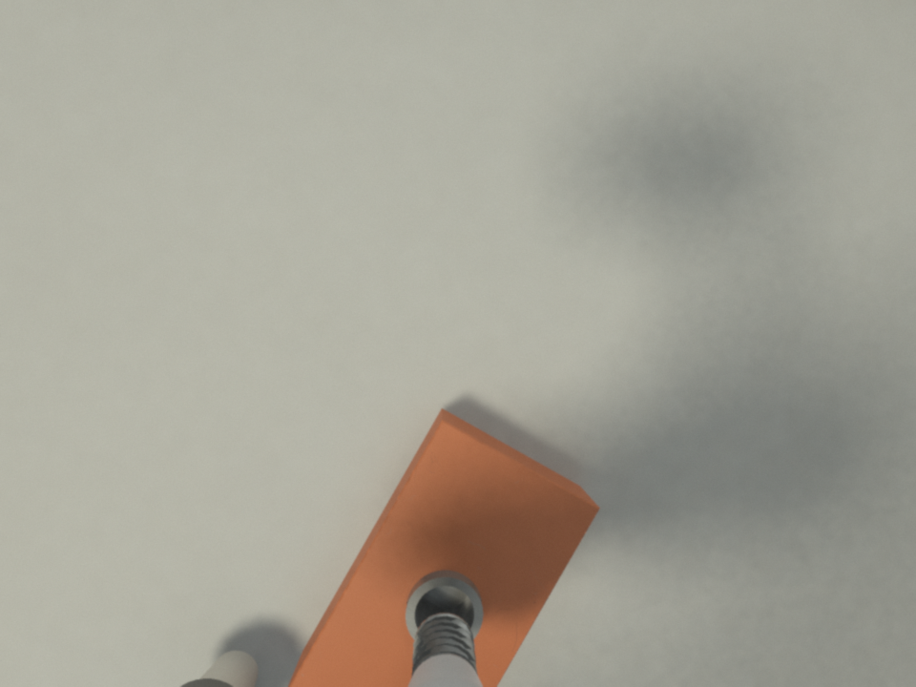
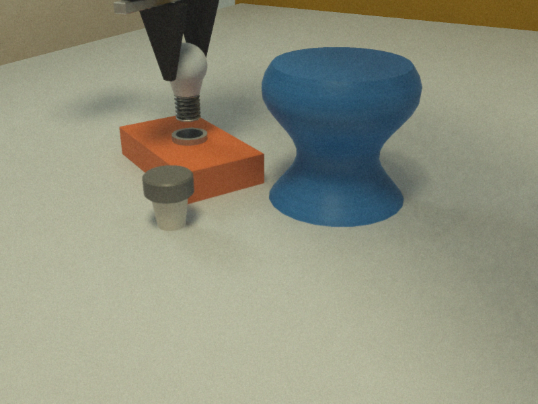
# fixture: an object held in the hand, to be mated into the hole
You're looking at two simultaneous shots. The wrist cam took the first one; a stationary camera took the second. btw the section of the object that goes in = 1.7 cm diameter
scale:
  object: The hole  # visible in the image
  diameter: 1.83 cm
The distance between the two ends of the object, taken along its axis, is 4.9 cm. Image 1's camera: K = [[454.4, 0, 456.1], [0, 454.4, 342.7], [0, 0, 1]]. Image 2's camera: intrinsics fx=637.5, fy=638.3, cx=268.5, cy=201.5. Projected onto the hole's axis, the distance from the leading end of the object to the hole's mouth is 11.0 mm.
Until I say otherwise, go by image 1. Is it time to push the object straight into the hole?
Yes. It's lined up and straight, so slide it straight in.
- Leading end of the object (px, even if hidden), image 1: (443, 640)
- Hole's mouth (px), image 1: (444, 615)
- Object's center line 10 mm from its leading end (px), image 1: (444, 666)
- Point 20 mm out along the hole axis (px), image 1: (445, 663)
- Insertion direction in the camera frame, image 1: [-0.04, -0.03, 1.00]
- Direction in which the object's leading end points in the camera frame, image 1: [-0.04, -0.04, 1.00]
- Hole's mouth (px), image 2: (189, 133)
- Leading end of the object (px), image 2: (188, 118)
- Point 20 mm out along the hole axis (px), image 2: (187, 104)
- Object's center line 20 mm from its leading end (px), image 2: (186, 88)
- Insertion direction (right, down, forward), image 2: [0.00, 0.90, 0.44]
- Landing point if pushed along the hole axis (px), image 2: (189, 133)
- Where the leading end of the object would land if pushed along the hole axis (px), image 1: (443, 615)
